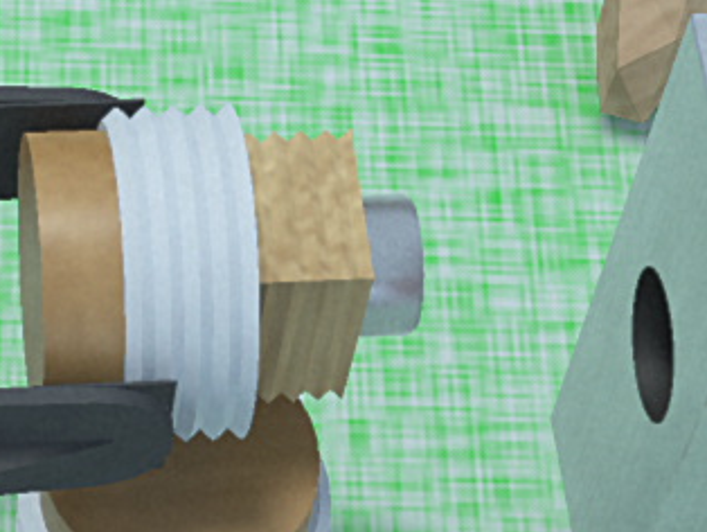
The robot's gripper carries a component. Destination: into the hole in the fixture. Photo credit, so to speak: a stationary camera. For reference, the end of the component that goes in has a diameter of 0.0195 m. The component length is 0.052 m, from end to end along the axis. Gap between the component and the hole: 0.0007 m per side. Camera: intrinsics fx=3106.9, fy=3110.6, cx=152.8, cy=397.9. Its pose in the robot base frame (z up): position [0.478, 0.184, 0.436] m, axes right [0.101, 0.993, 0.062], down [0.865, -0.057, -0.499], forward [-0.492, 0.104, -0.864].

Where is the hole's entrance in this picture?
[652, 344]
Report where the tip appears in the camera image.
[409, 263]
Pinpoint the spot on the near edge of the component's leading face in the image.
[423, 262]
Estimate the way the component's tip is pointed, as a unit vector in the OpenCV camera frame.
[0.99, -0.05, 0.11]
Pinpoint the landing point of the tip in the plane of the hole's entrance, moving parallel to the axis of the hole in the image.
[610, 253]
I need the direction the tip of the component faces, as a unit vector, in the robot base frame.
[0.00, 1.00, -0.01]
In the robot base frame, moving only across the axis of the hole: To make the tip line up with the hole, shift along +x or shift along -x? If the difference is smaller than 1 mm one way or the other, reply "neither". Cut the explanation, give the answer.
+x
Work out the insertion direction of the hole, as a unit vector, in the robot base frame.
[0.00, 1.00, 0.00]
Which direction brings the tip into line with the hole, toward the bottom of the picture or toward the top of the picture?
down
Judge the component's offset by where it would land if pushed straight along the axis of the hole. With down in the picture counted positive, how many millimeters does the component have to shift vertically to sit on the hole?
12.6 mm
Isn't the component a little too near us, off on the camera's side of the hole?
No
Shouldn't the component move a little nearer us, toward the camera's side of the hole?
Yes
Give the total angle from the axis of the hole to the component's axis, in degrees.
1 degree
